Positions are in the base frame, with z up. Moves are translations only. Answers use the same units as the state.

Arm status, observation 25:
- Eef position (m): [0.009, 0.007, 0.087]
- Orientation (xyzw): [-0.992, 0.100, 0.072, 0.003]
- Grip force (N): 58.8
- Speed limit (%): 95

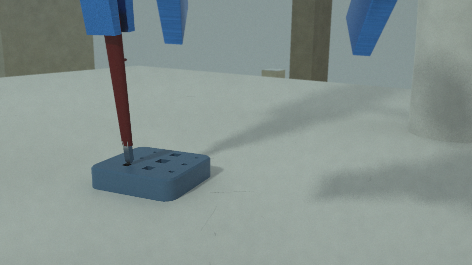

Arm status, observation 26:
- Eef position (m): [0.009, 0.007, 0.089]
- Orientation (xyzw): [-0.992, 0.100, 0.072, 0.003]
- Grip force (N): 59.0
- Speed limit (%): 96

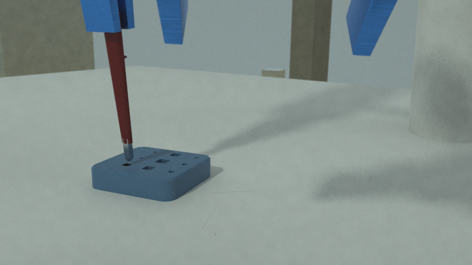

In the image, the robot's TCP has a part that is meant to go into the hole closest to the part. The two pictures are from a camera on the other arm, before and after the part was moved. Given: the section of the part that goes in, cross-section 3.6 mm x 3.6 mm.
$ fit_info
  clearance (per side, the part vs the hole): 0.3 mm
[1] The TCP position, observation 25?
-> [0.009, 0.007, 0.087]
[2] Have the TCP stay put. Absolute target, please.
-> [0.009, 0.007, 0.089]
